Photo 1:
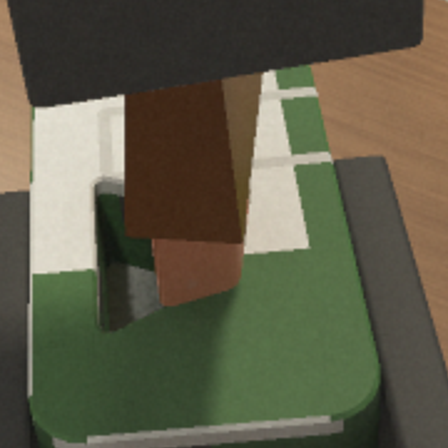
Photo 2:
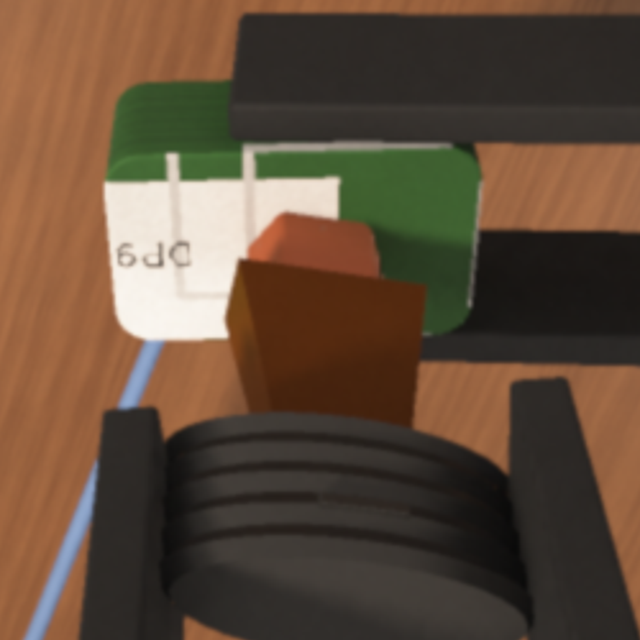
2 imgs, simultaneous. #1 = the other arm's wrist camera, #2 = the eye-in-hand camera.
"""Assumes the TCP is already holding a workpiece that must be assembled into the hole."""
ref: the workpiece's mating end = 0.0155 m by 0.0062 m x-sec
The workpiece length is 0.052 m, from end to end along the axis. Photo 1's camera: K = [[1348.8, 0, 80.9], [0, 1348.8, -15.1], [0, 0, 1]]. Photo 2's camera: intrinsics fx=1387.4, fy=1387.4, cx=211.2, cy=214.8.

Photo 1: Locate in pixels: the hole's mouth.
[135, 247]

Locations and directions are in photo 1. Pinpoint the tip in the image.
[208, 236]

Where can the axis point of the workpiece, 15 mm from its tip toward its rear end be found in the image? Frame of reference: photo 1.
[196, 106]

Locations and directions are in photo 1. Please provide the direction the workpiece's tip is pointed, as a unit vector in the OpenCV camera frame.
[0.12, 0.77, 0.62]

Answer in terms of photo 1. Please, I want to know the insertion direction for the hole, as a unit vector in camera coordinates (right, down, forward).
[0.12, 0.77, 0.62]

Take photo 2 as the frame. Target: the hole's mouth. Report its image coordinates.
[320, 279]

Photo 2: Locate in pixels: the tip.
[318, 238]

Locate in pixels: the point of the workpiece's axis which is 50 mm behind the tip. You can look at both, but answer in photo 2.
[348, 595]

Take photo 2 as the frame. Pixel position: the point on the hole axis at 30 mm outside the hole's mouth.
[336, 470]

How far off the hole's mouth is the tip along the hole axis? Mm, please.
0.1 mm

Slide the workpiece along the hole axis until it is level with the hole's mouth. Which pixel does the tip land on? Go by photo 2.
[318, 237]

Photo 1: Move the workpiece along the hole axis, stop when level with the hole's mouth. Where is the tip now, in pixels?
[209, 237]

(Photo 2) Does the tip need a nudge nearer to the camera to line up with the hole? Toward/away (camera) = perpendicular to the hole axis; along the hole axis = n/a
No

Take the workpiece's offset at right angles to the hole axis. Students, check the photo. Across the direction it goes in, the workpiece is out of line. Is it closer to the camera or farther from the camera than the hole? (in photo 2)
Closer

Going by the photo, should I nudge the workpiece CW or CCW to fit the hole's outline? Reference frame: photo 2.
Nudge it 12° CCW.

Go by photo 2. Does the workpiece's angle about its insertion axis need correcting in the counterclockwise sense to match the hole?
Yes.

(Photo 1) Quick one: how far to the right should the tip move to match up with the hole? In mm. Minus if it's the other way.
-6.1

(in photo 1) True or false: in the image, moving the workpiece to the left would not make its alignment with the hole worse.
True

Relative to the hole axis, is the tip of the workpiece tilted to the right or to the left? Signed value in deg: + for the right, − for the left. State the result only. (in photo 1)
0
